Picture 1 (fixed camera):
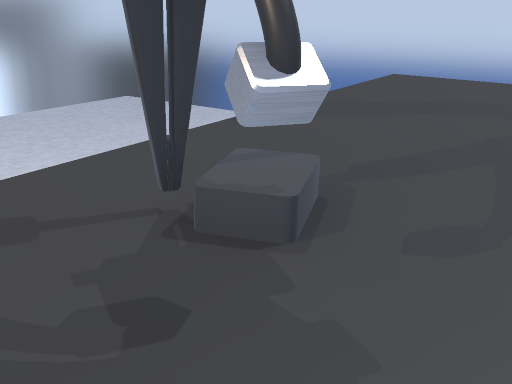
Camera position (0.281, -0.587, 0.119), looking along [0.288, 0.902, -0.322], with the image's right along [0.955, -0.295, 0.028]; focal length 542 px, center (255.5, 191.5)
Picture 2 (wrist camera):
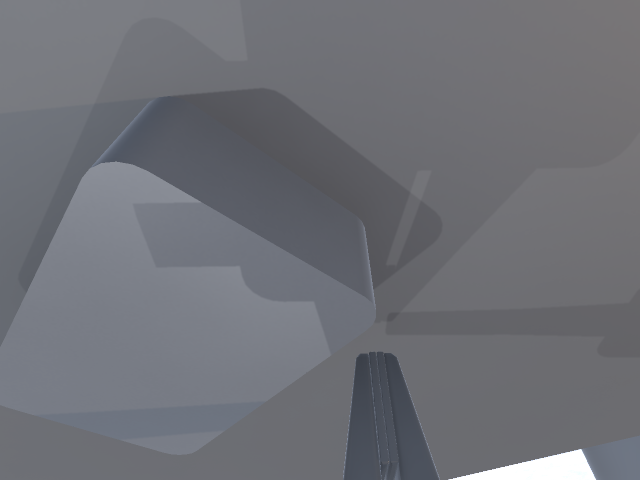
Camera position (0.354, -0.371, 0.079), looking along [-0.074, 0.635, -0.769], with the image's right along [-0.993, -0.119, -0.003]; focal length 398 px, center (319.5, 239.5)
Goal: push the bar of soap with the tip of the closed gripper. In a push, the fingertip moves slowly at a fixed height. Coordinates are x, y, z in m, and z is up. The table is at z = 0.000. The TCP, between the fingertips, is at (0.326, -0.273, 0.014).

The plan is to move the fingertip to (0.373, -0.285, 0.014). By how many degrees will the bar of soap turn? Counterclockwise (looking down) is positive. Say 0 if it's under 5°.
0
